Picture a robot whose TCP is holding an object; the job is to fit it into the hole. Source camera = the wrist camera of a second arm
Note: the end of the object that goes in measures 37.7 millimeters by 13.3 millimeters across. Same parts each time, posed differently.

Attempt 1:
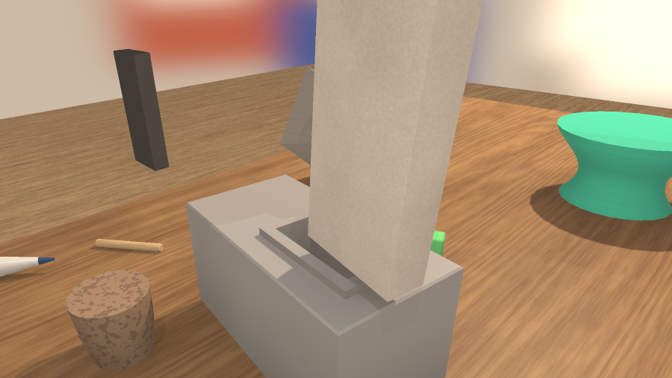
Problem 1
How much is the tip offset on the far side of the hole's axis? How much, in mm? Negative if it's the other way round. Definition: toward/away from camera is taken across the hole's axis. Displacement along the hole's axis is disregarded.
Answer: -15
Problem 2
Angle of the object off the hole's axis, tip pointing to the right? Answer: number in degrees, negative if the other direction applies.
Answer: -3
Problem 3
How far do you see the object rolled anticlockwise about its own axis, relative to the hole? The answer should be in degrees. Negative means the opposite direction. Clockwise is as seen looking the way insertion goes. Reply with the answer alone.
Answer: -2
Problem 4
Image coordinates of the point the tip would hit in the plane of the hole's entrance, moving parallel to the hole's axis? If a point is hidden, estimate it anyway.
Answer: (360, 270)

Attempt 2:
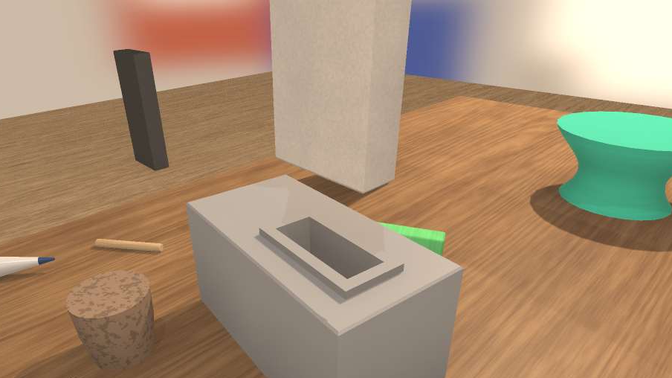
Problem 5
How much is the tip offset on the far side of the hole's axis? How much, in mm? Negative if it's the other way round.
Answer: -2
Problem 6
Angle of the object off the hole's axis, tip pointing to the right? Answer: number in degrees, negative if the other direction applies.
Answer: -1
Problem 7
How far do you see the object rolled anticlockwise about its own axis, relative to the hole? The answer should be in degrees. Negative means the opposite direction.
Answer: 6
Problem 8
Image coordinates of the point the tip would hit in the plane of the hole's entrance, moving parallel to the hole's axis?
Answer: (330, 247)

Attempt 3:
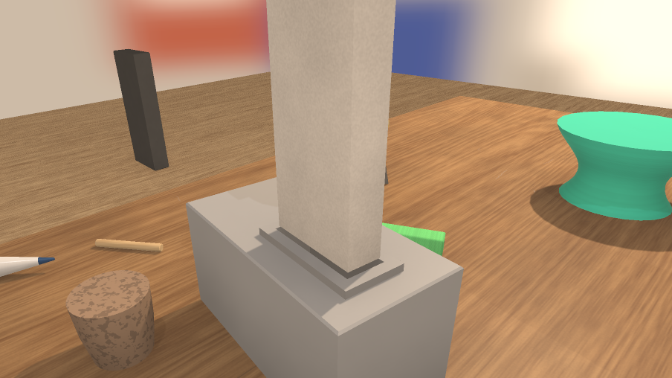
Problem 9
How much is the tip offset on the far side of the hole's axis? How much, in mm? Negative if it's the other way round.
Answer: 0
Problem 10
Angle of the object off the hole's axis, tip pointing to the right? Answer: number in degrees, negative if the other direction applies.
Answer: 0
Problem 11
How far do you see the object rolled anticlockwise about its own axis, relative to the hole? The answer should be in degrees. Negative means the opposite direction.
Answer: 0
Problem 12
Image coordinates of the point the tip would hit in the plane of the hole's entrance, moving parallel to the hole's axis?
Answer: (326, 244)

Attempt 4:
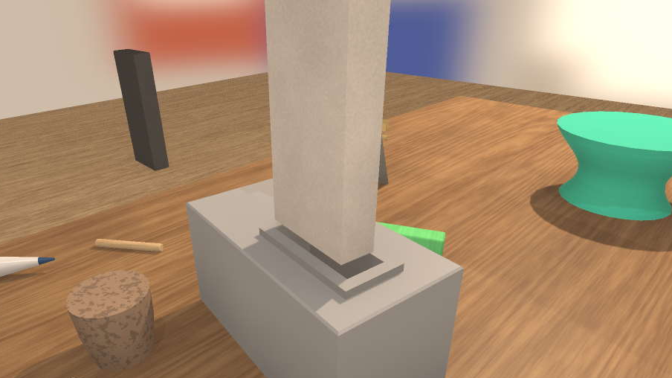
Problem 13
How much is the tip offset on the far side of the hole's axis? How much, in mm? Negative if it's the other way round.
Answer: 2
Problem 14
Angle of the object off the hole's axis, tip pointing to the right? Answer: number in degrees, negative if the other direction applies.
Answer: -1
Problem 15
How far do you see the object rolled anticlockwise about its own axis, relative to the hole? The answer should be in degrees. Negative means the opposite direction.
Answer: 0
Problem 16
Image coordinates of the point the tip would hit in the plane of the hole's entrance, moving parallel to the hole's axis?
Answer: (320, 241)
